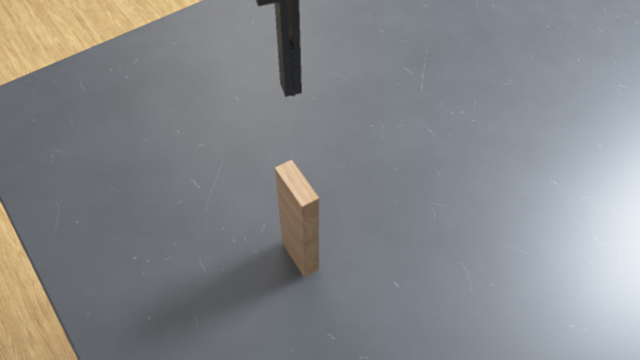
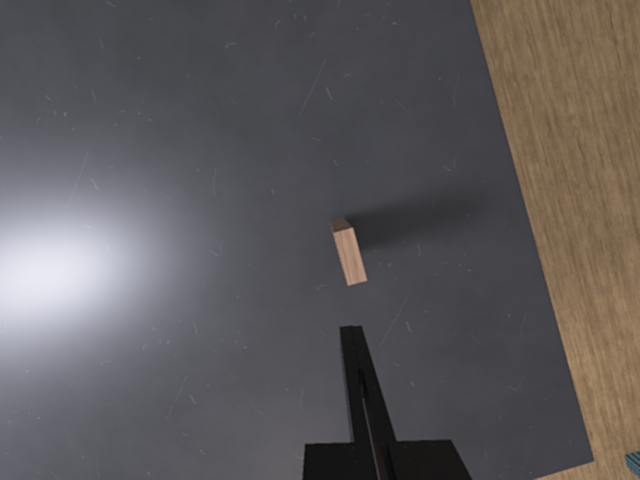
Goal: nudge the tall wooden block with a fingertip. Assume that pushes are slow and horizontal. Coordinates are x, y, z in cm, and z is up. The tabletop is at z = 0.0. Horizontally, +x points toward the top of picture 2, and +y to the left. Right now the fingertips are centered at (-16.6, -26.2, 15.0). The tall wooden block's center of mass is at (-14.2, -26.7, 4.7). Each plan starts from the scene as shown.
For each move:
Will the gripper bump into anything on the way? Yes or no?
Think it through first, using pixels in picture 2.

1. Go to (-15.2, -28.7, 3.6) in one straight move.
Path of the gripper's tip: (350, 336) to (369, 256)
Height above the table: 15.0 cm to 3.6 cm
After 5.8 cm, a finger hits the tall wooden block at (362, 281).
Answer: Yes

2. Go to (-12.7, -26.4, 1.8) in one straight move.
Path of the gripper's tip: (350, 336) to (338, 222)
Height above the table: 15.0 cm to 1.8 cm
After 5.8 cm, a finger hits the tall wooden block at (344, 271).
Answer: Yes
